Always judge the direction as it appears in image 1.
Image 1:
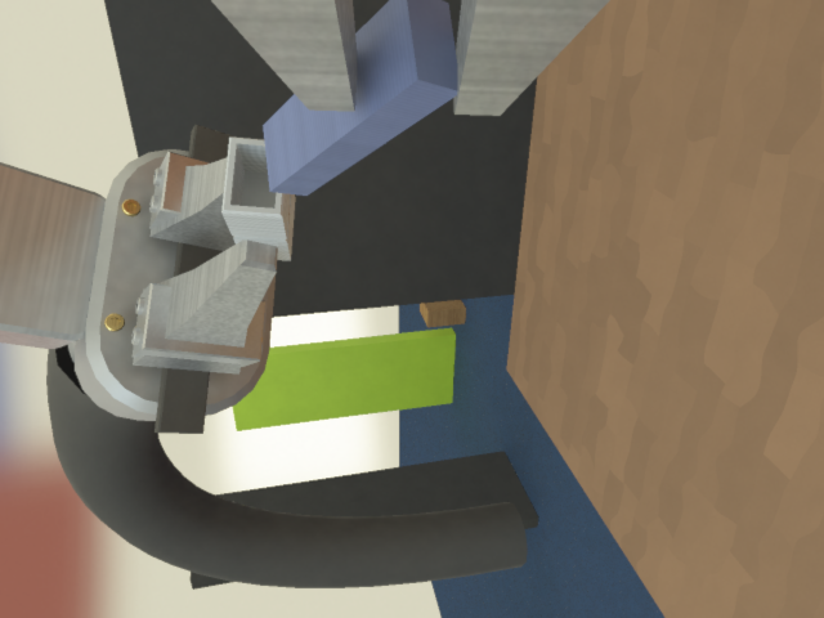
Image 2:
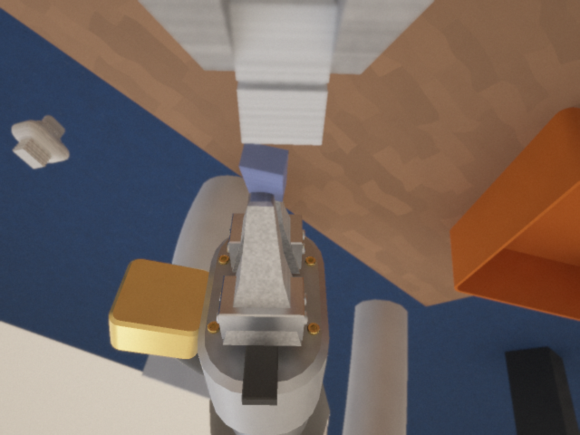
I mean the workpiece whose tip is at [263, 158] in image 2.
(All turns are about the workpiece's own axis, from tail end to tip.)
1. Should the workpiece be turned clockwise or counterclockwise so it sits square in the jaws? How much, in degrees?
Clockwise, 11°

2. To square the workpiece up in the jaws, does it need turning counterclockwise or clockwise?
Clockwise
